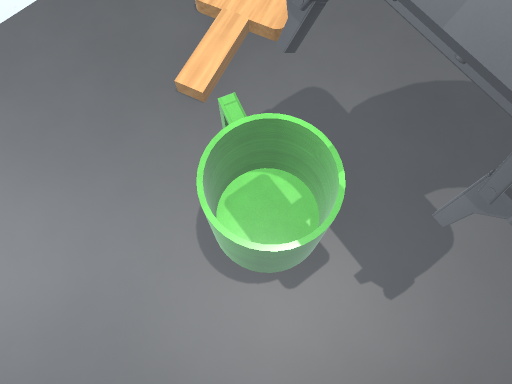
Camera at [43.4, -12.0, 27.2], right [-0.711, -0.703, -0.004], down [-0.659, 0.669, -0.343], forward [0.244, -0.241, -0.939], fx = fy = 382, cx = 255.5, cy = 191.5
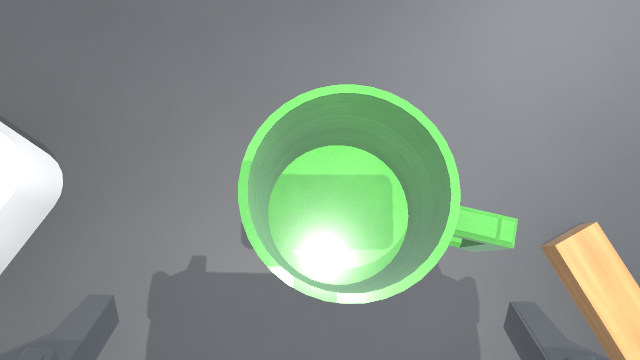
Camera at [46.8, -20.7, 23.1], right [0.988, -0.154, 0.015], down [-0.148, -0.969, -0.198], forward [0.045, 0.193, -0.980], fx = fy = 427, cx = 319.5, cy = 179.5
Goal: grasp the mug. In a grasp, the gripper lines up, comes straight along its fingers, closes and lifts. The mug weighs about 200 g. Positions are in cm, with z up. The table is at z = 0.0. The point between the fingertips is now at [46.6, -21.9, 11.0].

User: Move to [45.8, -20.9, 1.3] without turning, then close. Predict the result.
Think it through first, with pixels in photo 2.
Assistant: Open fingertips: [188, 271] and [400, 275]
Their height above the table: 1.3 cm
Way in: clear.
The fingers overlap it by 2.2 cm from their tips.
They only catch its edge, so the first finger pushes it aside.
Answer: A finger catches its edge, and pushes it aside.
